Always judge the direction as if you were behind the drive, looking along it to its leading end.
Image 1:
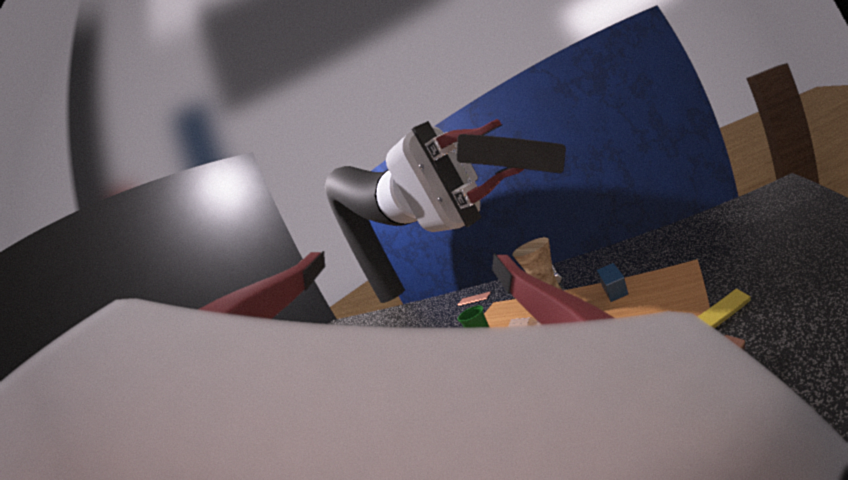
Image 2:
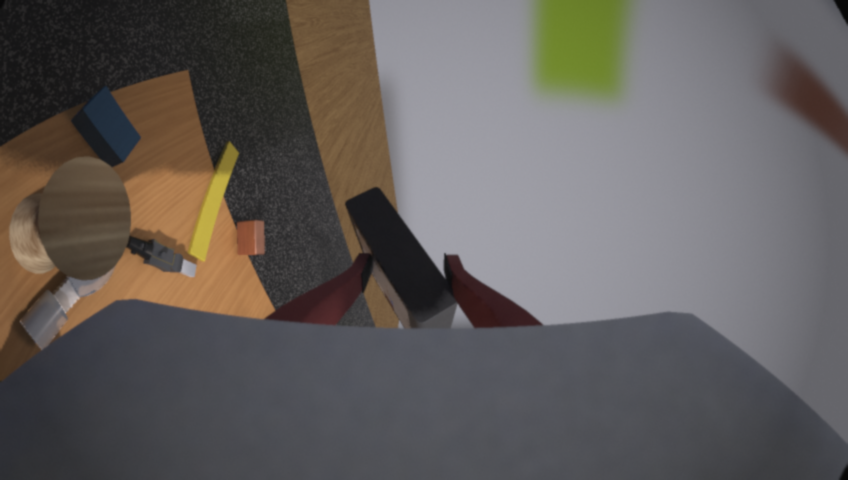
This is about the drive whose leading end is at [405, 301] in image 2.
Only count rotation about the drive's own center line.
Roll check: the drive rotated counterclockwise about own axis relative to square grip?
Yes
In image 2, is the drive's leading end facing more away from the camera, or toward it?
Away
